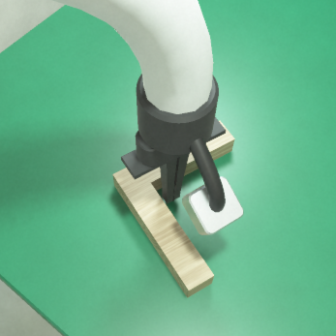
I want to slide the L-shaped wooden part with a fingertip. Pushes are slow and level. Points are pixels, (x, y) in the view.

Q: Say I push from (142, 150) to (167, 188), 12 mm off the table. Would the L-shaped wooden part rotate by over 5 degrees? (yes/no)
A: no
